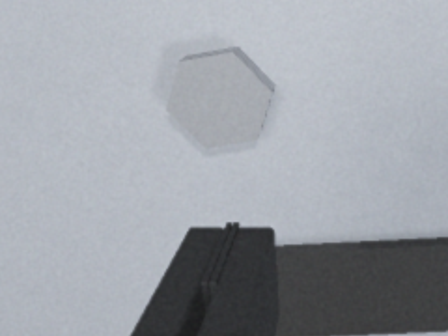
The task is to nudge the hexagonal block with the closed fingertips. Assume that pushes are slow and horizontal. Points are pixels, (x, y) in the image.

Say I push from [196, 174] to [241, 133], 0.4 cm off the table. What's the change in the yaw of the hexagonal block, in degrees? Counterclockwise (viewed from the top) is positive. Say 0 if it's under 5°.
24
